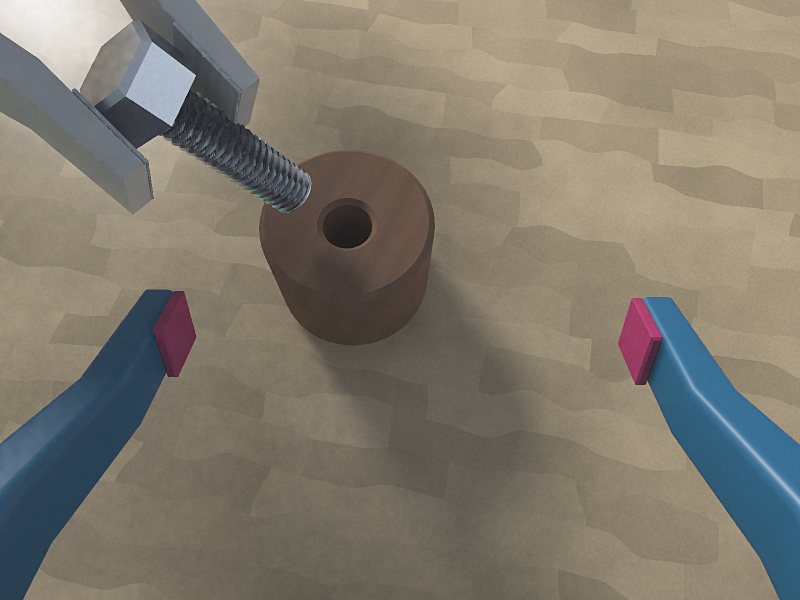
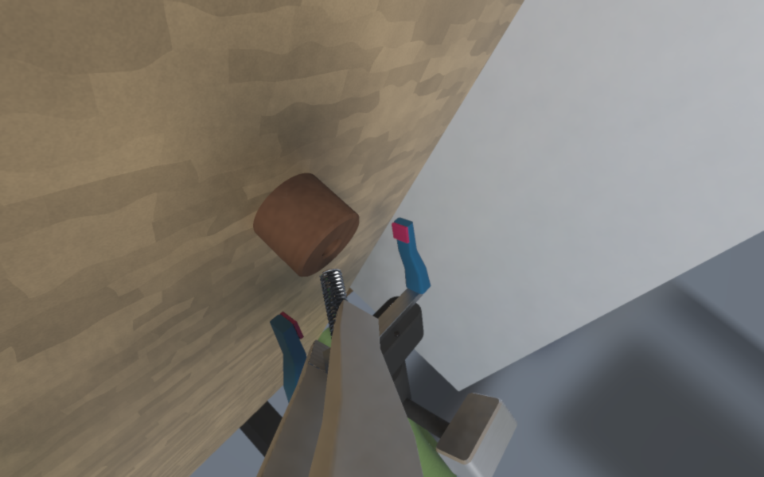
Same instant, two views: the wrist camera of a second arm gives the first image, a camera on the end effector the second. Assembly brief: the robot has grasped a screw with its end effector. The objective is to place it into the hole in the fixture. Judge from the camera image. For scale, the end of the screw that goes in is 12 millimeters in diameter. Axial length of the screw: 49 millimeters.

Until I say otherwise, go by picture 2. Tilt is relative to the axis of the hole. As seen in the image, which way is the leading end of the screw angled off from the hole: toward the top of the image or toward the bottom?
top
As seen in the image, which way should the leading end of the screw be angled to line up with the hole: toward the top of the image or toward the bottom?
bottom
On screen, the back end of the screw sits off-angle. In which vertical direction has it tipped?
Down
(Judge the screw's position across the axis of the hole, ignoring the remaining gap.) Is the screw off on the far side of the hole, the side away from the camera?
No
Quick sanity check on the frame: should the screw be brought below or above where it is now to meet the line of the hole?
Above
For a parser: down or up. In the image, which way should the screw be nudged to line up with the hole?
up
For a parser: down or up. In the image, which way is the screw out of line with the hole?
down
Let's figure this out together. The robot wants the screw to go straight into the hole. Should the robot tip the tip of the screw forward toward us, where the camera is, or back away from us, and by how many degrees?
Forward toward us, 17 degrees.
